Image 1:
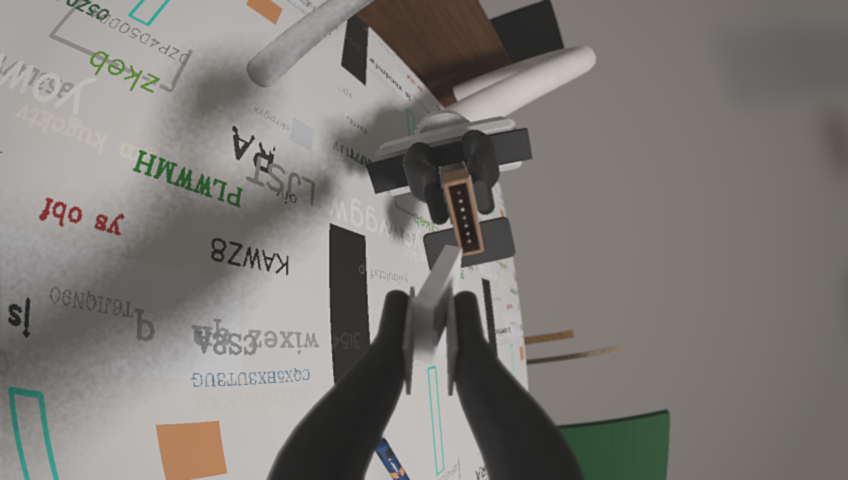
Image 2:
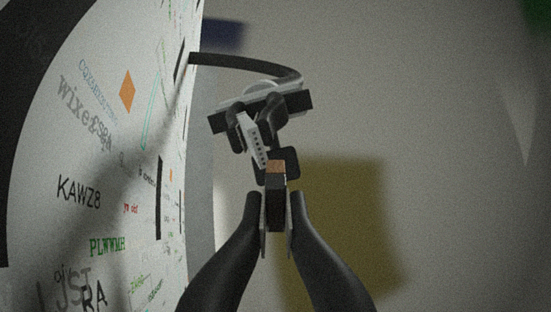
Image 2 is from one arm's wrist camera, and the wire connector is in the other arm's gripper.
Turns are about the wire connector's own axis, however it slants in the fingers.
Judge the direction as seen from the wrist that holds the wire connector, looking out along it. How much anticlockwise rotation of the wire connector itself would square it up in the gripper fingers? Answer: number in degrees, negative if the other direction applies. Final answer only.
-0.2

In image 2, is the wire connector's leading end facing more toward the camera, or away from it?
Toward
